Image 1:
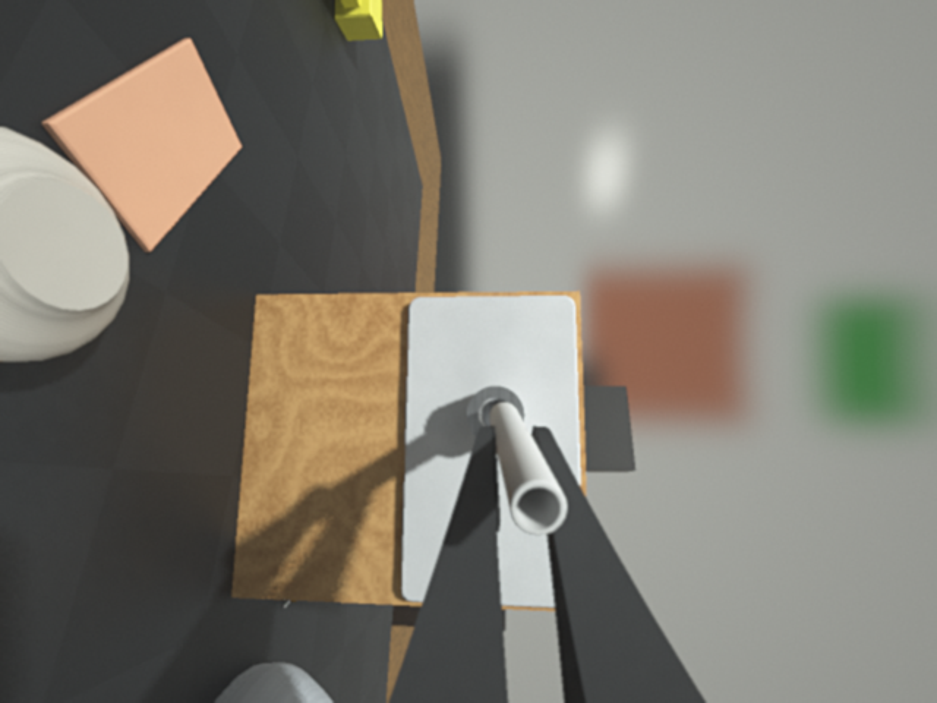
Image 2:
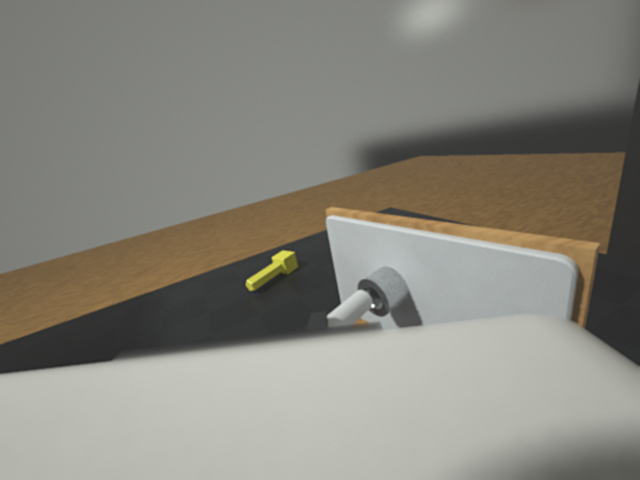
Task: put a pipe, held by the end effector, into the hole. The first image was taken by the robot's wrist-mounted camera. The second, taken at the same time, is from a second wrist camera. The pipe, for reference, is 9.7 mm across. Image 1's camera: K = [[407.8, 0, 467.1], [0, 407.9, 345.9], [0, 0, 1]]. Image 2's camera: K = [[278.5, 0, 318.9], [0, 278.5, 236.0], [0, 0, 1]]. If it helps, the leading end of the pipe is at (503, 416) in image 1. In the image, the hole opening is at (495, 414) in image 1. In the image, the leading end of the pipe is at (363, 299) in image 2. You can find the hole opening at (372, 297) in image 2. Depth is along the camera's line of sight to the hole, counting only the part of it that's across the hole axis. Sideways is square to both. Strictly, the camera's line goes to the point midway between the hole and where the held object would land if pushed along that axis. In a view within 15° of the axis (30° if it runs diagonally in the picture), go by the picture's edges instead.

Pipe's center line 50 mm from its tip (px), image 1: (524, 472)
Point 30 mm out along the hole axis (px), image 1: (495, 417)
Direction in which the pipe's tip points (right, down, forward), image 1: [0.00, -0.06, 1.00]
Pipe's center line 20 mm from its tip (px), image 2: (338, 322)
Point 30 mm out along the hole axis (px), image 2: (325, 330)
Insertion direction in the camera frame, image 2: [0.77, -0.35, 0.53]
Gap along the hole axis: 6 mm
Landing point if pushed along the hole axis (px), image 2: (372, 293)
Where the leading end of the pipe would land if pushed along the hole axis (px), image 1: (503, 416)
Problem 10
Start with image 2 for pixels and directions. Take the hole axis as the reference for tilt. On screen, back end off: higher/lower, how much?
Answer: Lower, 5°
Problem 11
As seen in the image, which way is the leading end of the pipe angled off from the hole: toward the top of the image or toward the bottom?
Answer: top
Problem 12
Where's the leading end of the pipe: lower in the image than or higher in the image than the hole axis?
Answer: Higher
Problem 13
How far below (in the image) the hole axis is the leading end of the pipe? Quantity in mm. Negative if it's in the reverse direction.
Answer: -2
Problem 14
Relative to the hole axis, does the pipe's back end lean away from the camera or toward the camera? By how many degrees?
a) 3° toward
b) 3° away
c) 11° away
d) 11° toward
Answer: d
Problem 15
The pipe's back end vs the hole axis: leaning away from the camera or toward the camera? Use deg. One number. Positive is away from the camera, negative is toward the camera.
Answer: -11
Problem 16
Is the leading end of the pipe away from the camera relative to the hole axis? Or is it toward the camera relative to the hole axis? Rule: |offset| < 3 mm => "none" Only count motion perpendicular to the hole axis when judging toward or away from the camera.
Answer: none
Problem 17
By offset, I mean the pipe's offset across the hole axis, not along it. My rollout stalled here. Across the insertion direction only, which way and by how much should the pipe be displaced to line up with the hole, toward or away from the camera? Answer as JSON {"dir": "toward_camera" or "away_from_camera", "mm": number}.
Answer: {"dir": "away_from_camera", "mm": 2}
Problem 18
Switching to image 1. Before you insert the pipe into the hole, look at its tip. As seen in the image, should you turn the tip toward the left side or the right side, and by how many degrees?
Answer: The right side, 4 degrees
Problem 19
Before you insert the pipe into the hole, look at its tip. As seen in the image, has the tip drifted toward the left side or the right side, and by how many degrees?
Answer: The left side, 4 degrees
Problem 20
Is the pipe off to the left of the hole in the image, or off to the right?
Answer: It's off to the right.
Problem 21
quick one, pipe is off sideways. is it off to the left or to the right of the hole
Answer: to the right
